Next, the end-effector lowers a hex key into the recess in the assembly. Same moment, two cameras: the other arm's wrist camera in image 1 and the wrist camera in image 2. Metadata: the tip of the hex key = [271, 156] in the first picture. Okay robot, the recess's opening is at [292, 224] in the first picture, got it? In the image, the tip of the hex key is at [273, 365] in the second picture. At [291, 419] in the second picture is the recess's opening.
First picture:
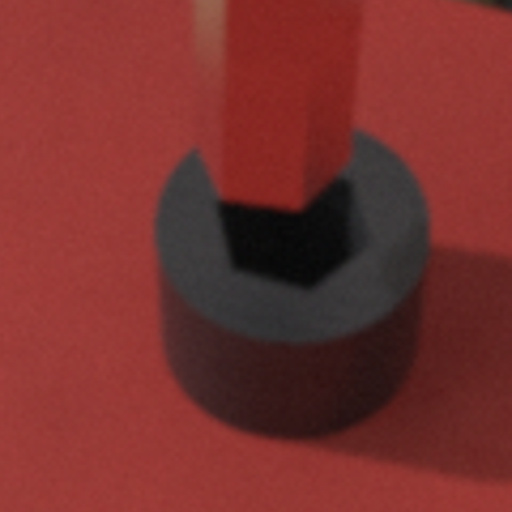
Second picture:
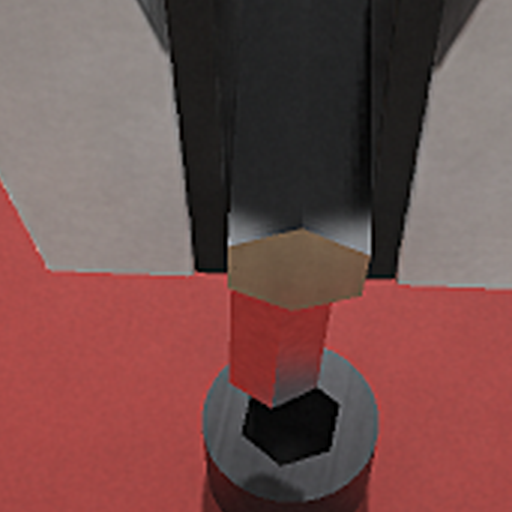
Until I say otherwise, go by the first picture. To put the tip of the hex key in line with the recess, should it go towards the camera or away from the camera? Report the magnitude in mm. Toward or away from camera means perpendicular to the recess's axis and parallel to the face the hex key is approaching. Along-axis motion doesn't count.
2 mm away

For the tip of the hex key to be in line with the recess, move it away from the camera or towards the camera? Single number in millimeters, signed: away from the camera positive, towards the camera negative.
2

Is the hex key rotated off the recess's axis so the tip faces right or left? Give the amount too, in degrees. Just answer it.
0.9 degrees left

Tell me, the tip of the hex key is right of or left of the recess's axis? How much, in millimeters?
1 mm left

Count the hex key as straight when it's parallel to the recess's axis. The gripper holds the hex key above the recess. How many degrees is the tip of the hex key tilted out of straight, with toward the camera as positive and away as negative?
+2.1°

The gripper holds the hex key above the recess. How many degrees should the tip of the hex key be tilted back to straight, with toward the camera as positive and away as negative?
-2.1°

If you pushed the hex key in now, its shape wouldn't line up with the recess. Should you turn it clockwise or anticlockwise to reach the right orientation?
Turn it clockwise.

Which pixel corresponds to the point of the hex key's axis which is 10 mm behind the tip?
[276, 32]

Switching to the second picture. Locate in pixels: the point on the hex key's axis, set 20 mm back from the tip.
[286, 238]

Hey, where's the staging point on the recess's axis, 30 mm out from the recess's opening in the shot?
[299, 237]

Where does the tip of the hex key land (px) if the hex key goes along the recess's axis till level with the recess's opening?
[272, 408]

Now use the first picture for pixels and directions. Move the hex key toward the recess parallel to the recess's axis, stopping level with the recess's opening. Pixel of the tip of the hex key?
[270, 245]

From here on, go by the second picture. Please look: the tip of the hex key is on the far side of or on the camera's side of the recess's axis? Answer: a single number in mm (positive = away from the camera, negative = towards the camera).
1

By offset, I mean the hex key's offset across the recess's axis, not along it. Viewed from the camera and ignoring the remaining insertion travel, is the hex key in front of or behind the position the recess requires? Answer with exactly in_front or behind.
behind
